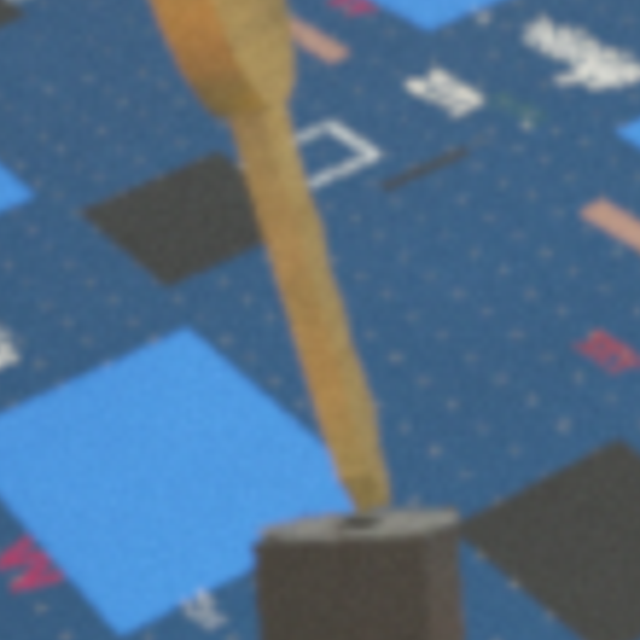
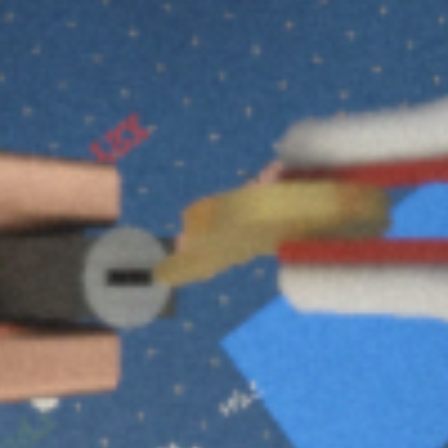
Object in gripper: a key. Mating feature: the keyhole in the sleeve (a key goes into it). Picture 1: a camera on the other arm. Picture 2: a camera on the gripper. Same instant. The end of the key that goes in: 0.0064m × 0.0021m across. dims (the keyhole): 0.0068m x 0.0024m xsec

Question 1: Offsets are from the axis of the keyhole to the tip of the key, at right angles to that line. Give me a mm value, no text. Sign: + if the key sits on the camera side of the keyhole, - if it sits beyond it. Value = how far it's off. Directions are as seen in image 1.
-5.9

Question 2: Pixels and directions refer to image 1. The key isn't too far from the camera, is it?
Yes, it is.

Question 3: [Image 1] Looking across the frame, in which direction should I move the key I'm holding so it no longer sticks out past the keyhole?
To the left.

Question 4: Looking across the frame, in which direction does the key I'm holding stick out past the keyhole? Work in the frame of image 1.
To the right.

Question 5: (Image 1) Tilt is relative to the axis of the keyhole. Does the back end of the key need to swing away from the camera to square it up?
Yes

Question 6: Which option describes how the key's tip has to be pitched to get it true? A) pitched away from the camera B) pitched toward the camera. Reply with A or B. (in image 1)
B

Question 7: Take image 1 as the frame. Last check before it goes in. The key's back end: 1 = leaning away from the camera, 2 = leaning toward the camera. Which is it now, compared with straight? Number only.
2

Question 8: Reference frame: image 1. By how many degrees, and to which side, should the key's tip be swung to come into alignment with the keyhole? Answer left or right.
12 degrees, left
